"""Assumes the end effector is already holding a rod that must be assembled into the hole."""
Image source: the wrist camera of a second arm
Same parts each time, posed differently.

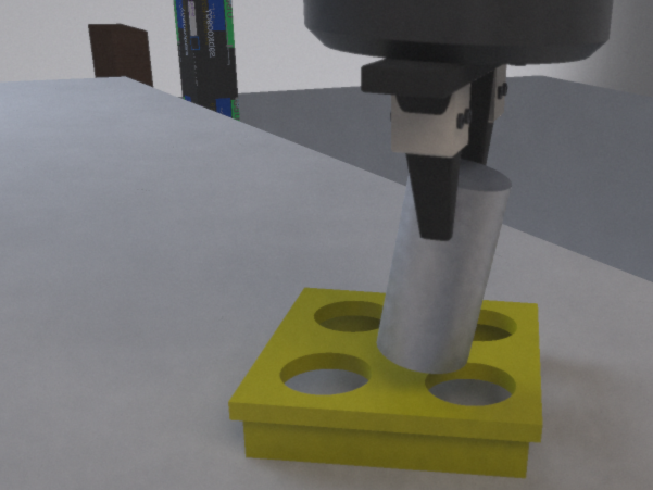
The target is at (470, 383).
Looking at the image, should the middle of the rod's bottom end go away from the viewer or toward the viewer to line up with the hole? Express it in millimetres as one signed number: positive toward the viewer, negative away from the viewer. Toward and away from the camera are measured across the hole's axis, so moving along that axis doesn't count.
-0.4

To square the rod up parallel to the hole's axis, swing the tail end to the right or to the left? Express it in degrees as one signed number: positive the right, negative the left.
-10

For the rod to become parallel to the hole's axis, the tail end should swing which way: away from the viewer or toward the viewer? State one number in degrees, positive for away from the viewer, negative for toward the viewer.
3

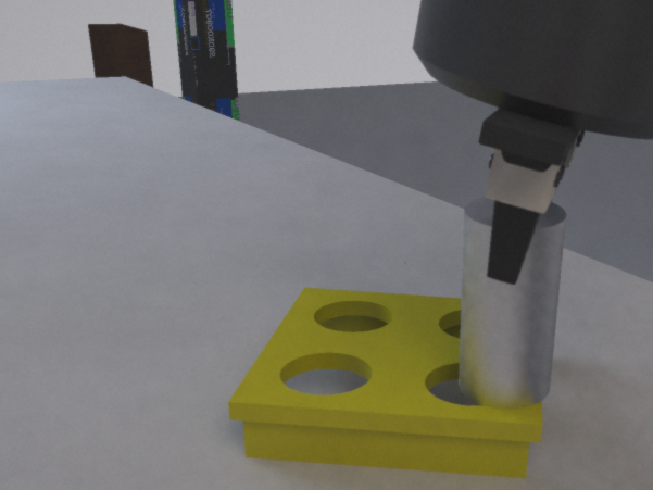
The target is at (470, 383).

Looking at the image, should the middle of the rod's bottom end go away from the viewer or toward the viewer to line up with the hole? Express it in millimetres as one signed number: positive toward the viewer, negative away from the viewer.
-1.1

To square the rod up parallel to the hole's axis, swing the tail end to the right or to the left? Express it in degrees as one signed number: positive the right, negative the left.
1

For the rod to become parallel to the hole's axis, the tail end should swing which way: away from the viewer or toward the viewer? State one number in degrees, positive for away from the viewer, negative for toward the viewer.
3

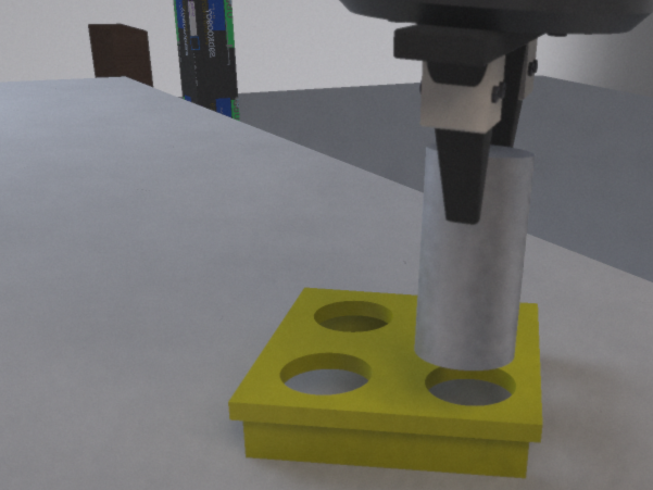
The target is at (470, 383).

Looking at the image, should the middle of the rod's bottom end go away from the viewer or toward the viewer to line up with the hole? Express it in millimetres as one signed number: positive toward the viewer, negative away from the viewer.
-18.5

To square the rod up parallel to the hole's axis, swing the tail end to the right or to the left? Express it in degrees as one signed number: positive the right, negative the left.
-1

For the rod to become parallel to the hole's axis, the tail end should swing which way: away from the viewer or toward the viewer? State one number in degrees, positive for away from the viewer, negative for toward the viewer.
-5

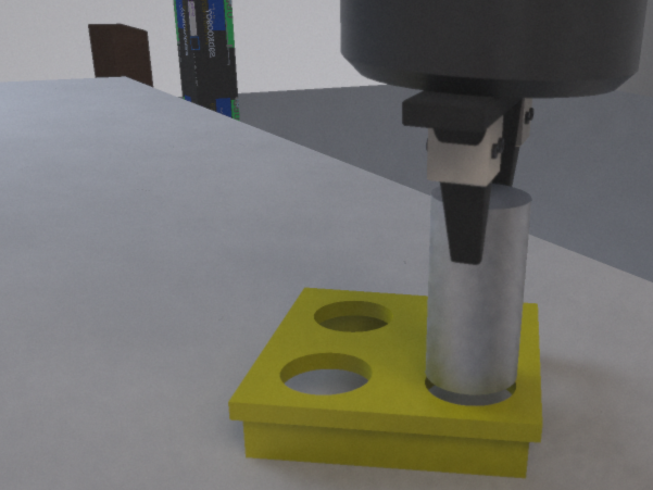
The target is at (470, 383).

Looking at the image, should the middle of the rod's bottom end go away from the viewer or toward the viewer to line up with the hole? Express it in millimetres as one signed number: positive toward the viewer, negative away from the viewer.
0.0

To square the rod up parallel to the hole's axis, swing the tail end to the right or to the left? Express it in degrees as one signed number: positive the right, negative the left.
0

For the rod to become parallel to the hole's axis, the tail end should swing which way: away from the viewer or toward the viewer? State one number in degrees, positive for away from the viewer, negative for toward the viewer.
0

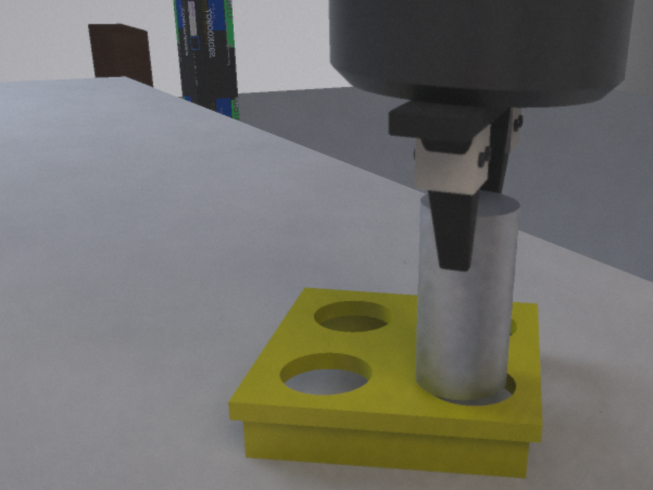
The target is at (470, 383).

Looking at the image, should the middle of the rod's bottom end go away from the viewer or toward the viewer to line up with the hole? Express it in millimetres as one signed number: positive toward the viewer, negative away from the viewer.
0.9

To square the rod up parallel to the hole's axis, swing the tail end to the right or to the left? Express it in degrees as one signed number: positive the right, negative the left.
0

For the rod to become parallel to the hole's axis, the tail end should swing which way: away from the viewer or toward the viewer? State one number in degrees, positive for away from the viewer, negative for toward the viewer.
0

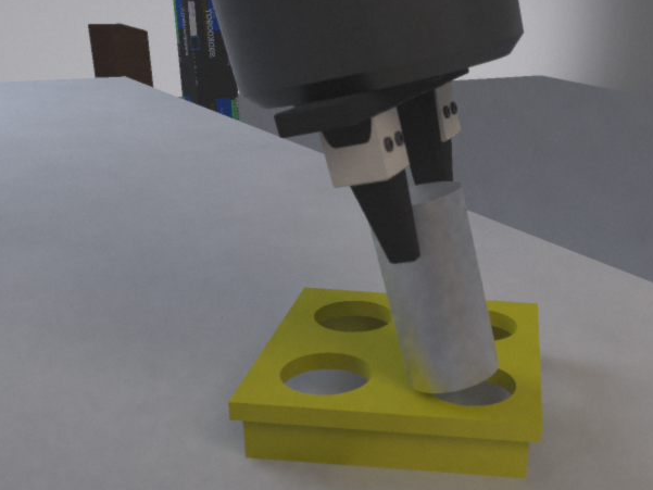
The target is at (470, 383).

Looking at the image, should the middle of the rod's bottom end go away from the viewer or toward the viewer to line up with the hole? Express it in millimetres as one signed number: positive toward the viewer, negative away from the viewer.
-0.3

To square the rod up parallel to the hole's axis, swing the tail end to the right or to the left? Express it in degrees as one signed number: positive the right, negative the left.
15

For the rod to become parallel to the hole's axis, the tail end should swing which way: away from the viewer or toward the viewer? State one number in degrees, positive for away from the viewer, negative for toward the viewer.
-3

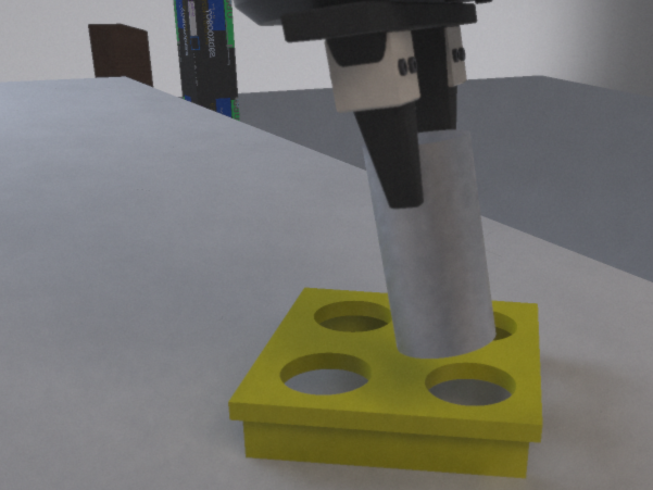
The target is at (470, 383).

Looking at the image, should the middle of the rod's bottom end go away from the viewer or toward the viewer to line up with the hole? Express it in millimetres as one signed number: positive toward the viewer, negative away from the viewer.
-16.0

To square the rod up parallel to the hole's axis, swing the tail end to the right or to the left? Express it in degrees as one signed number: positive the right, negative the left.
10

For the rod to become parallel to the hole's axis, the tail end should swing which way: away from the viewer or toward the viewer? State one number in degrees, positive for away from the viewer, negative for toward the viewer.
-5

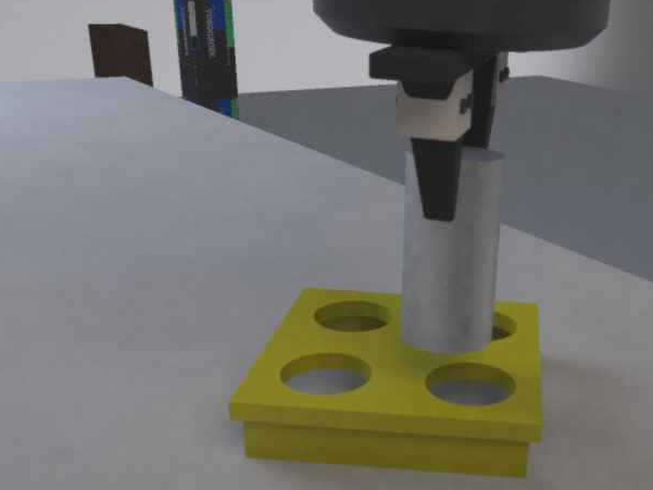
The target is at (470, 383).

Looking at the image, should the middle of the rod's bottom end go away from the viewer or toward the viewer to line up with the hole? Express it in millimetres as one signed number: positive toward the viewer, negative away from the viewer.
5.3

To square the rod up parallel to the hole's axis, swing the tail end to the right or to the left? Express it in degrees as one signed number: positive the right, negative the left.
-1

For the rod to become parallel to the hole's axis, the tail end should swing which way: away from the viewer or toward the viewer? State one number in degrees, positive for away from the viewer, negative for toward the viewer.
-4
